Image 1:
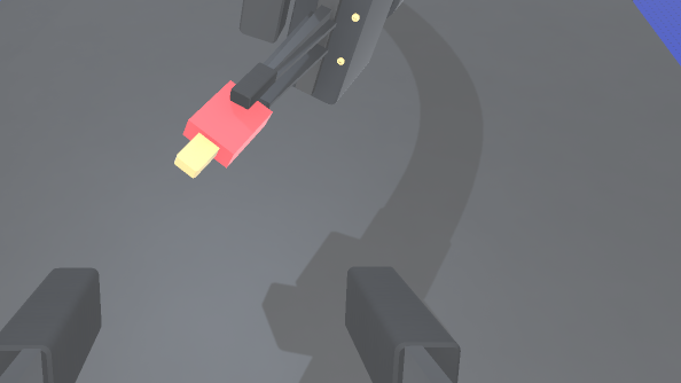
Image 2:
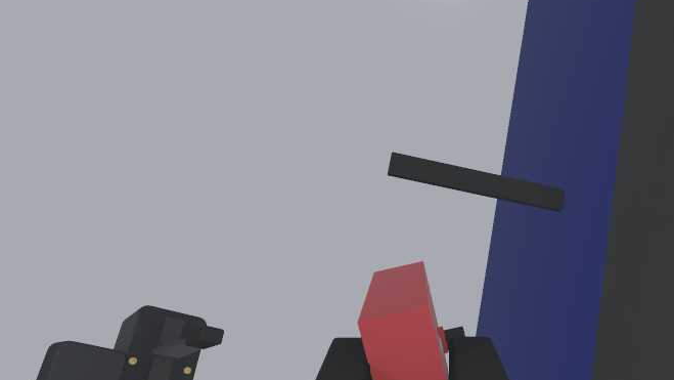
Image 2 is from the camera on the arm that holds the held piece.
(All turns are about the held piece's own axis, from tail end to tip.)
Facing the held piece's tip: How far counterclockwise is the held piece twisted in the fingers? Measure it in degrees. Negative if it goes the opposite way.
-13
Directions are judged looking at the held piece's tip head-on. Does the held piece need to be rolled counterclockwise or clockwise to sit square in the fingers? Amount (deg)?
Counterclockwise, 13 deg
